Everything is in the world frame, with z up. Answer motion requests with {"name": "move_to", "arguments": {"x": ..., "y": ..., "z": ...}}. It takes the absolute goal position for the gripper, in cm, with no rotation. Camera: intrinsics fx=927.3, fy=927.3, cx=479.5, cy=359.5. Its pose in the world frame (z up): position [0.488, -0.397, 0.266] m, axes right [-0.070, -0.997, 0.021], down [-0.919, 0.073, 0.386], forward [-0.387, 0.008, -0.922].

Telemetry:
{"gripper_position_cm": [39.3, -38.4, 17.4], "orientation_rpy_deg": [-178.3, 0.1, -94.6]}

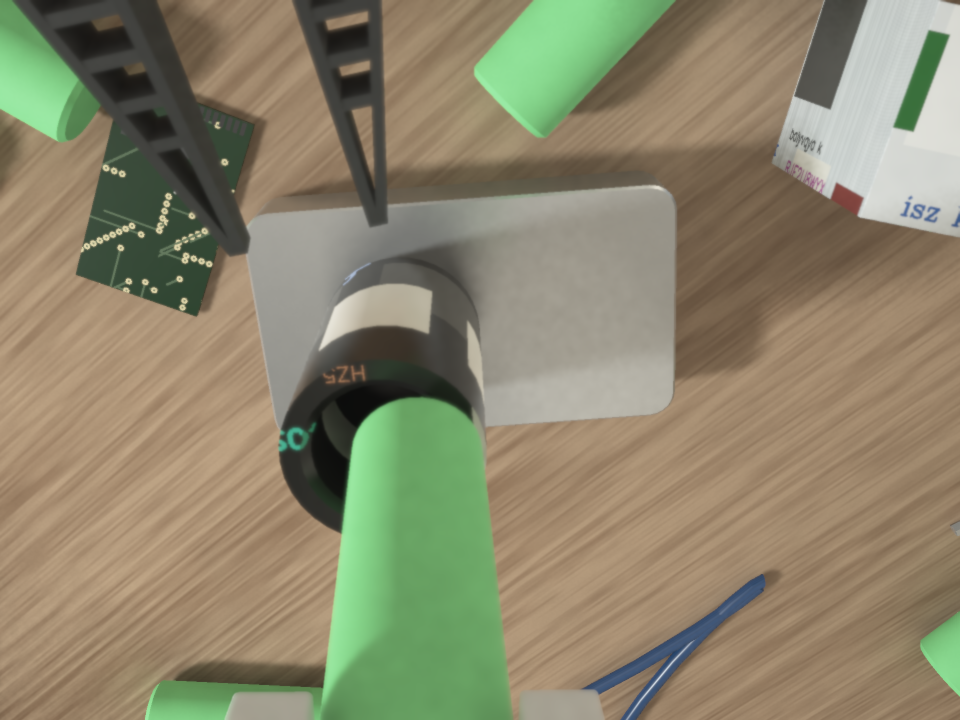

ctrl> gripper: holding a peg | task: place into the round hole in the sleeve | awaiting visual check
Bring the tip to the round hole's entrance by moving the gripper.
{"name": "move_to", "arguments": {"x": 39.0, "y": -37.6, "z": 16.9}}
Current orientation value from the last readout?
[-178.3, 0.1, -94.6]
